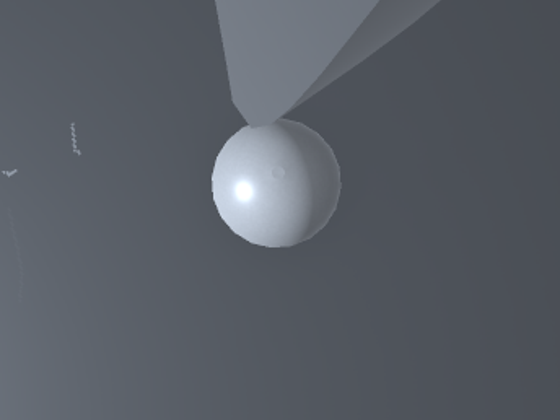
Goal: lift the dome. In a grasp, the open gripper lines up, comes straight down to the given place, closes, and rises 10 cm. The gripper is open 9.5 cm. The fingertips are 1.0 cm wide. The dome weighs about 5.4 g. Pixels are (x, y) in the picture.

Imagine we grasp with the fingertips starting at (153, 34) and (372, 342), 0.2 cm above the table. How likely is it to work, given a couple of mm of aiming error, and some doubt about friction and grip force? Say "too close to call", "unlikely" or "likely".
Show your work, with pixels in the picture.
Way in: clear.
The fingers overlap it by 1.4 cm from their tips.
Width at the pads: 3.1 cm
Once gripped, the pads press on it about 15° from head-on.
Weight: about 5.4 g
Center of mass: (276, 179), 0.4 cm horizontally from the middle of where it's gripped
The pads can hold that.
Answer: likely
